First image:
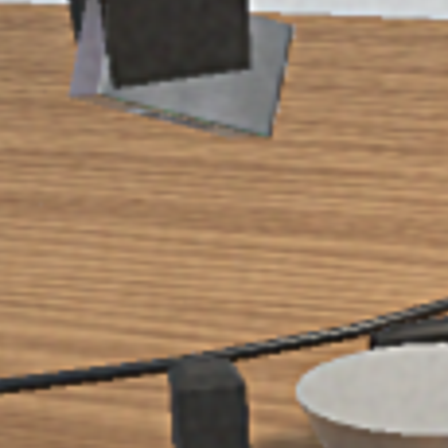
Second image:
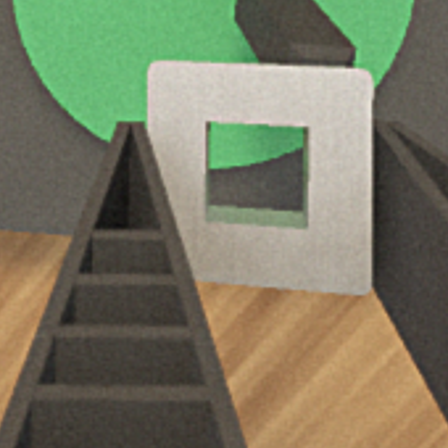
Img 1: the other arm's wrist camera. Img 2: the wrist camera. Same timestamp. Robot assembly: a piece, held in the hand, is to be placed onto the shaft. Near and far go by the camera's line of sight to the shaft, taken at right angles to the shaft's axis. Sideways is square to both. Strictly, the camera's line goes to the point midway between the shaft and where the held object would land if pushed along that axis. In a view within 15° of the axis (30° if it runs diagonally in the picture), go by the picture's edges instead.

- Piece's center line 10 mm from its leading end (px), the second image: (256, 170)
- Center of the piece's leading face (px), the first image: (167, 118)

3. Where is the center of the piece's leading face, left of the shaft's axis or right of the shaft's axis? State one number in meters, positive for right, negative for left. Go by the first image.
-0.003

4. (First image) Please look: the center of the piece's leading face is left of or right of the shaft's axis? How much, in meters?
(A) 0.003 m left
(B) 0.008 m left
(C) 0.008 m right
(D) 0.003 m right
A

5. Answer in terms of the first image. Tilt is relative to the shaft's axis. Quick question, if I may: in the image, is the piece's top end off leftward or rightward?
It is off 15° rightward.

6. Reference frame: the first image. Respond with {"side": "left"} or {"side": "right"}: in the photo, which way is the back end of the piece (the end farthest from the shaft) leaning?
{"side": "right"}

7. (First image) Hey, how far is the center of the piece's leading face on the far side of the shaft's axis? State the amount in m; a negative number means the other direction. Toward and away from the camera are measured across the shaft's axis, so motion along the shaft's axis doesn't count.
0.014

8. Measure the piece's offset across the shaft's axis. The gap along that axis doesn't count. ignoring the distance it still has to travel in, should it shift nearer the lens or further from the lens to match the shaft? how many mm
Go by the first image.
nearer the lens, 14 mm
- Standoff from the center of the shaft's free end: 0.030 m
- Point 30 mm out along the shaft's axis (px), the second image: (383, 163)
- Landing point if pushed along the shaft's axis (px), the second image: (218, 81)
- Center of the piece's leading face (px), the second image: (256, 162)
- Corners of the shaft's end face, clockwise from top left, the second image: (303, 58), (346, 61), (341, 101), (298, 98)
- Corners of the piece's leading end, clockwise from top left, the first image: (66, 97), (97, 95), (273, 139), (231, 138)

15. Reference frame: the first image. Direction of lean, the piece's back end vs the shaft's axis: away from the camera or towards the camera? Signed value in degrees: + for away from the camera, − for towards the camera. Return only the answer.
14

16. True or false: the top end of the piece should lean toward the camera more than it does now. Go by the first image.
True
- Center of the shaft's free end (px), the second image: (322, 79)
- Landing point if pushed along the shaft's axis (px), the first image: (181, 336)
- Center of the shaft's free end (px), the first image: (206, 366)
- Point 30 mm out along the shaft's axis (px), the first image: (193, 136)

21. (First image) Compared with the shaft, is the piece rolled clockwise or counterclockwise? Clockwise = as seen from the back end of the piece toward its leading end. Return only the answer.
Counterclockwise
